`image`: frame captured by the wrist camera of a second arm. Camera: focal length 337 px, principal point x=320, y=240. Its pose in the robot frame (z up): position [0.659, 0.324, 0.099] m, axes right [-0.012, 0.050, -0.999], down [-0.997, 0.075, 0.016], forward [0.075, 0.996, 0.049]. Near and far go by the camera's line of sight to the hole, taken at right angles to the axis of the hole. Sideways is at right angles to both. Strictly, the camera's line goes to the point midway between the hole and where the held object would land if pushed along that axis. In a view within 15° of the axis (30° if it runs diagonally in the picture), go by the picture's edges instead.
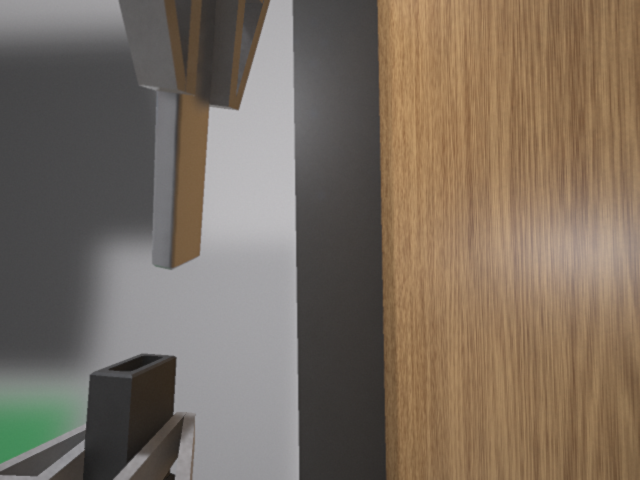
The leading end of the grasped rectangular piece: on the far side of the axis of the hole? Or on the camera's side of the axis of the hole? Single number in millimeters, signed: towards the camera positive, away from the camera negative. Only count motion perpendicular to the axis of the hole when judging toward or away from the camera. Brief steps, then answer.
Tip at x=177, y=261, hole at x=137, y=362
Gap along the axis ≈ 18.5 mm
Pushed straight in, it lands at x=171, y=365
Its miss has a component of 5.5 px towards the camera
Scale that way ≈ 1.54 px/mm
Offset = 5.5 / 1.54 = 3.6 mm
=> 3.6

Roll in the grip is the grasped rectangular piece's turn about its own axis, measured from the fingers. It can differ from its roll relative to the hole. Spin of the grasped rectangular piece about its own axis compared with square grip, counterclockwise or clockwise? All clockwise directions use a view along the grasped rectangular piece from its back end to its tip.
counterclockwise

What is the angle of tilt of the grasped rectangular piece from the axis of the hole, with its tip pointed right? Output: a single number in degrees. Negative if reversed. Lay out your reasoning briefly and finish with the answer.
Tip at x=177, y=261
20 mm back along its center line: x=182, y=149
If it were straight, that would be at x=183, y=154
The difference has a component of 2.7 px left
At about 6.12 px/mm, that's 2.7 / 6.12 = 0.4 mm
Its back end leans asin(0.4 / 20) = 1° that way, so its tip points right
=> 1

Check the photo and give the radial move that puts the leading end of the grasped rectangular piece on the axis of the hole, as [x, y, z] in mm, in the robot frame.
[0.3, 0.6, 6.6]

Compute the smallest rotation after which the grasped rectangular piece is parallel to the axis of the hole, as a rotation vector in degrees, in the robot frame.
[1, -8, 18]

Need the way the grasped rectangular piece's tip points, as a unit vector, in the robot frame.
[-0.94, 0.30, 0.17]

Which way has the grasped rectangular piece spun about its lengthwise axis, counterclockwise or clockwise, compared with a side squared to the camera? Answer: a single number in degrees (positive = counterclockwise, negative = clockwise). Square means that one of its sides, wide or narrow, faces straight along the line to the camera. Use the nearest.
-32

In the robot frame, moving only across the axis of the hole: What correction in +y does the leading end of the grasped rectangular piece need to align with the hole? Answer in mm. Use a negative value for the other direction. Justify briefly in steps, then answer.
Move right ≈ -5.5 mm, along [-0.03, 0.47, -0.88]
Move away from the camera ≈ 3.6 mm, along [0.02, 0.88, 0.47]
y: -5.5 × 0.47 + 3.6 × 0.88 = 0.6 mm
=> 0.6

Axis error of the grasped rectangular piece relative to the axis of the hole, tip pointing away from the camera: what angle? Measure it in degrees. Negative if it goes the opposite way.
19
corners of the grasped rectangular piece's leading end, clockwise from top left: x=154, y=266, x=182, y=254, x=197, y=257, x=171, y=270
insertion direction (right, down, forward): [-0.03, 1.00, -0.07]
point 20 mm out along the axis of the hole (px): x=144, y=252
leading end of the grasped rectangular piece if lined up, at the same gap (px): x=144, y=260
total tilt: 19°
